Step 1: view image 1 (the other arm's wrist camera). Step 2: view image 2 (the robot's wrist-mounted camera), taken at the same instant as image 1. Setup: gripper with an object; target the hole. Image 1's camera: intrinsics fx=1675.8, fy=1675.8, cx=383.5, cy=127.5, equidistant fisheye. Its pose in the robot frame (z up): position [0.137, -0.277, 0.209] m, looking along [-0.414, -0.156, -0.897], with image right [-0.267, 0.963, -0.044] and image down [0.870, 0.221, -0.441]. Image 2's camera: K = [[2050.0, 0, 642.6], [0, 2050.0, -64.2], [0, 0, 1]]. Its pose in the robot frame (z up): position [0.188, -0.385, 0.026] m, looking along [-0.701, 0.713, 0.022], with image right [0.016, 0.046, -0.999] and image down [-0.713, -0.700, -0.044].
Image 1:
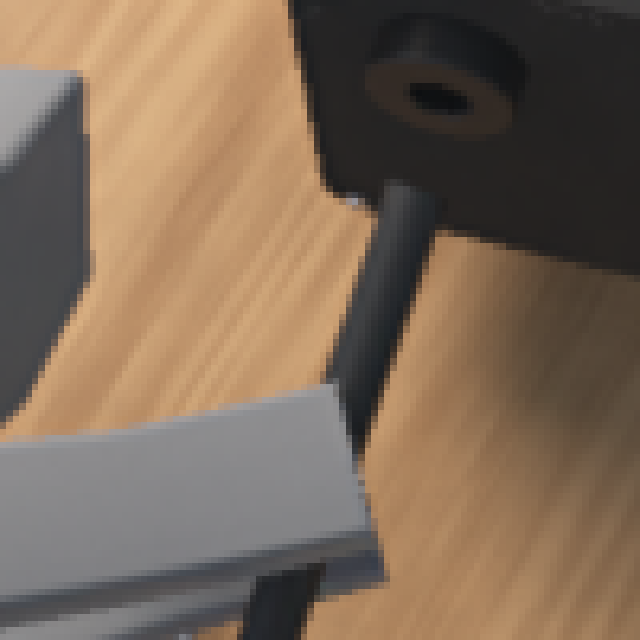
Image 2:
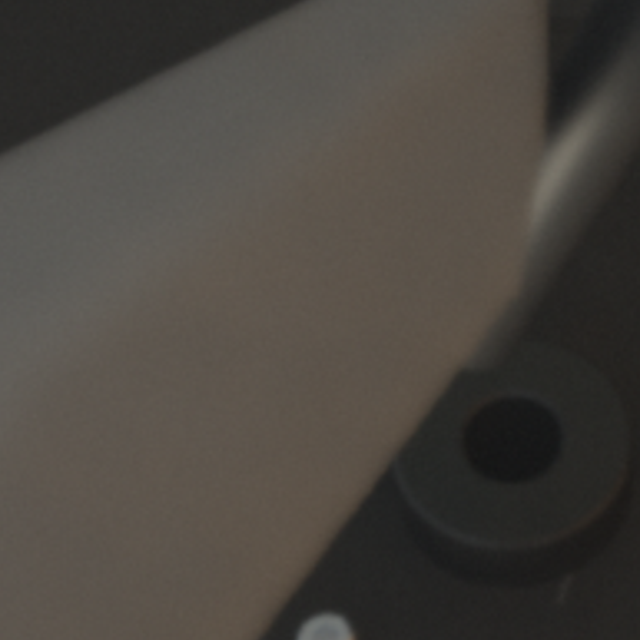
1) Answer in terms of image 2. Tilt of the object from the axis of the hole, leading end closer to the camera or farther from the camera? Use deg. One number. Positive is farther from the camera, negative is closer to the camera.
+8

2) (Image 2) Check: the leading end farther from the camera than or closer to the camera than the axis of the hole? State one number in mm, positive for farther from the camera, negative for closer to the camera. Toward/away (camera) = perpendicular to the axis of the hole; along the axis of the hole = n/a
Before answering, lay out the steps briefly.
Image 2: leading end at (472, 324), hole at (512, 436)
Image 1: leading end at (417, 191), hole at (438, 100)
Let g be the gap along the axis, d the offset away from image 2's camera, and s the offset to the right in image 2
s ≈ -2.4 mm
In image 2 it looks 7.9 mm out along the axis: 0.53 g + 0.85 d + 0.01 s = 7.9
In image 1 it looks 10.3 mm out along the axis: 0.9 g - 0.13 d + 0.42 s = 10.3
Solving: g = 12.8 mm, d = 1.4 mm
=> +1.4

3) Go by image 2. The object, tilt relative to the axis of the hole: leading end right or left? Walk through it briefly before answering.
Leading end at (472, 324)
30 mm back along its center line: (609, 95)
If it were straight, that would be at (451, 39)
The difference has a component of 153.2 px right
At about 16.45 px/mm, that's 153.2 / 16.45 = 9.3 mm
Its tail end leans asin(9.3 / 30) = 18° that way, so its leading end points left
=> Left
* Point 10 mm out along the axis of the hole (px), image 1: (416, 176)
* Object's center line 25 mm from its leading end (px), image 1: (346, 406)
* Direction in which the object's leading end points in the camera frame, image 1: [0.31, -0.95, 0.09]
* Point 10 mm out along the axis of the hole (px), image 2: (508, 360)
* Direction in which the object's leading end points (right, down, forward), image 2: [-0.34, 0.60, 0.72]
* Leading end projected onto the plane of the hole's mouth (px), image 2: (479, 422)
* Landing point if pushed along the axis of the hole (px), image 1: (446, 91)

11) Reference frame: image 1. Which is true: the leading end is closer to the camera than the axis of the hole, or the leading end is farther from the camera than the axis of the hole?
Closer

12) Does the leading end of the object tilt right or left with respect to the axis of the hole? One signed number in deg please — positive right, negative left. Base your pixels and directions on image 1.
+2

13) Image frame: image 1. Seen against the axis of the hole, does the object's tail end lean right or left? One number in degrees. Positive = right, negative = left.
-2
